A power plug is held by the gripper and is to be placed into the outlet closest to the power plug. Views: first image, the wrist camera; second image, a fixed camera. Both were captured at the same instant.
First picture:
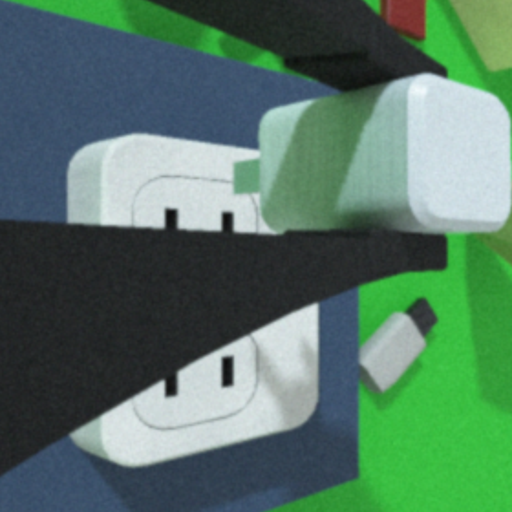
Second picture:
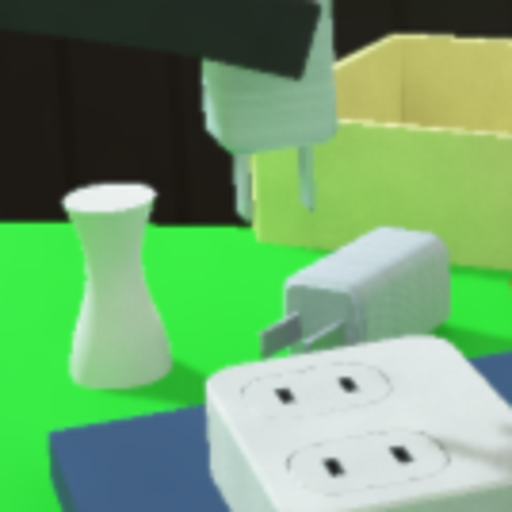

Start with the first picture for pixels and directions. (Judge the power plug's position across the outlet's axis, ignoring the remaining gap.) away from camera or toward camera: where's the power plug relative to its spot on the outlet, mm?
toward camera, 2.8 mm
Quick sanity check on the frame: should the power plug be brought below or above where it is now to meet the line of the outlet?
Below
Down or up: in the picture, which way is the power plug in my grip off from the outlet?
up
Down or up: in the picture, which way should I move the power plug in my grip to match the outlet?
down
